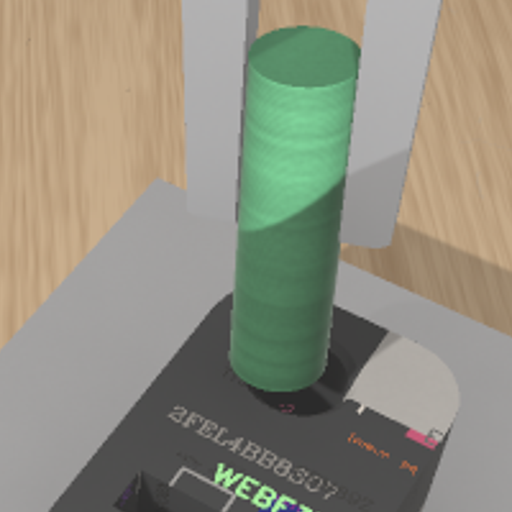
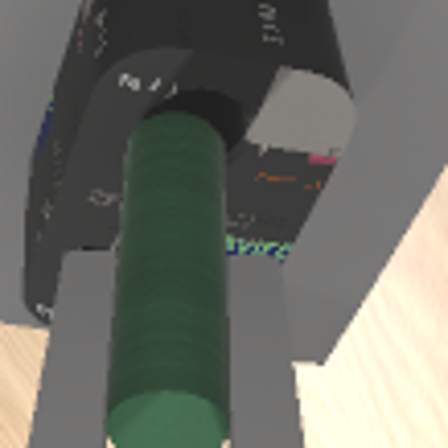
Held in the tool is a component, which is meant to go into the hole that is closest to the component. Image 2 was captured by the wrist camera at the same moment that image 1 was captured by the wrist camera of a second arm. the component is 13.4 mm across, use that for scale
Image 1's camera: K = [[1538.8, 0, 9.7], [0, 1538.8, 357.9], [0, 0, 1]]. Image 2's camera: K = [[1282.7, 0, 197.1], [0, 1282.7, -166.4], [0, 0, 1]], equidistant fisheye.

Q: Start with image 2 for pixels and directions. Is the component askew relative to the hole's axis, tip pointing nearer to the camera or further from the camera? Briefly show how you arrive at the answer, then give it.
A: If it were straight, the component would be seen about 45° from end-on
It's seen about 39° from end-on
Its rear end leans 45 - 39 = 6° nearer to the camera, so its tip points further from the camera
=> Further

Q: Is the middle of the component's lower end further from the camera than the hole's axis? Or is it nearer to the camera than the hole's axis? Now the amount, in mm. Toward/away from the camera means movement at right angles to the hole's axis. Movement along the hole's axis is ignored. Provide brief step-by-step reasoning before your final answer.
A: Image 2: tip at [175, 150], hole at [198, 132]
Image 1: tip at [277, 358], hole at [299, 371]
Let g be the gap along the axis, d the offset away from image 2's camera, and s the offset to the right in image 2
s ≈ -3.4 mm
In image 2 it looks 2.3 mm out along the axis: 0.7 g + 0.72 d + 0.01 s = 2.3
In image 1 it looks 1.2 mm out along the axis: 0.65 g - 0.76 d + 0.04 s = 1.2
Solving: g = 2.7 mm, d = 0.6 mm
=> 0.6 mm further

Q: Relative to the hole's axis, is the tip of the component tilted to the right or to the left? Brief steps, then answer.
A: Tip at [175, 150]
30 mm back along its center line: [170, 306]
If it were straight, that would be at [190, 321]
The difference has a component of 18.0 px to the left
At about 8.32 px/mm, that's 18.0 / 8.32 = 2.2 mm
Its rear end leans asin(2.2 / 30) = 4° that way, so its tip points to the right
=> Right

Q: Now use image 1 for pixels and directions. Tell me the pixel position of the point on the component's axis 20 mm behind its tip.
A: [288, 247]

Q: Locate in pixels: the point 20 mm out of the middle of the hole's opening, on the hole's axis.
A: [320, 274]

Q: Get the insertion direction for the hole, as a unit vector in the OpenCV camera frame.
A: [0.00, 0.64, 0.76]

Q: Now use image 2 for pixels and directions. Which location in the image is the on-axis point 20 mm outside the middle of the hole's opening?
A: [209, 238]

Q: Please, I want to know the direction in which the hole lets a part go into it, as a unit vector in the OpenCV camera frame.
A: [-0.07, -0.51, 0.86]

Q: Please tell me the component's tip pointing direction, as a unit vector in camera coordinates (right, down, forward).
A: [0.00, -0.42, 0.91]

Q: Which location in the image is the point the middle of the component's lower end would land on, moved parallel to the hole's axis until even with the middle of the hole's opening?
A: [174, 137]

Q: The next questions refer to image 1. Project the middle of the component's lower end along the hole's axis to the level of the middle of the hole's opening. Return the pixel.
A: [275, 370]

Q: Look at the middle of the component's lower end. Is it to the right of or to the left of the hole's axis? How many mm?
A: 3.4 mm left

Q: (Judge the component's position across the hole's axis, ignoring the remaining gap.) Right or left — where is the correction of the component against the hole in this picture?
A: Right

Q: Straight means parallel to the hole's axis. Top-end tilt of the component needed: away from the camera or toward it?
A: The top end needs tilting 6° toward the camera.
